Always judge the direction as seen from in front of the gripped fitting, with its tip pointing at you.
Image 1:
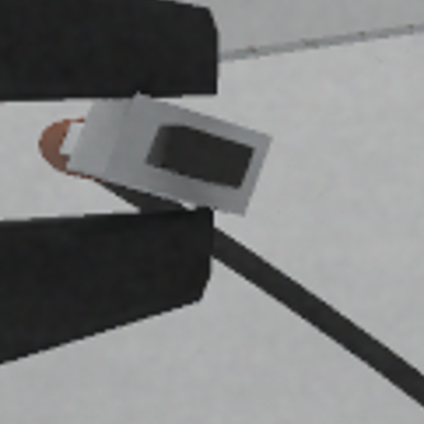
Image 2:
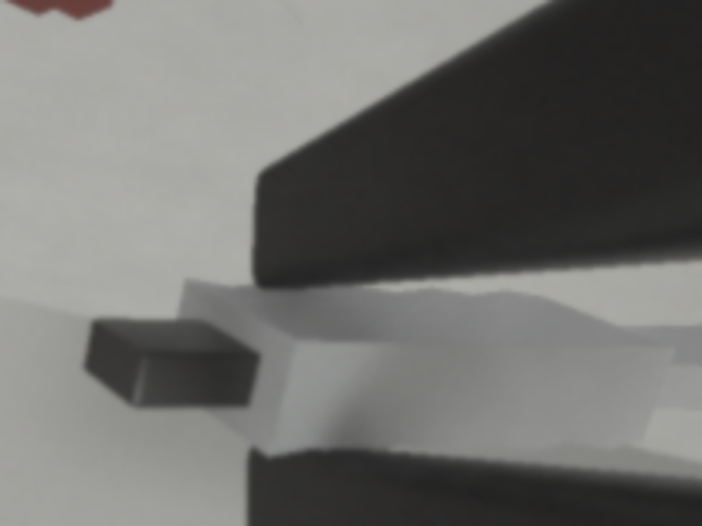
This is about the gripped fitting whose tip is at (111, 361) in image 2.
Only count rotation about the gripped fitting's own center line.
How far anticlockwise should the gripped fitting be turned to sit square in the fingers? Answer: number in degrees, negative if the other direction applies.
19
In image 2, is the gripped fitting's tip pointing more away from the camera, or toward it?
toward
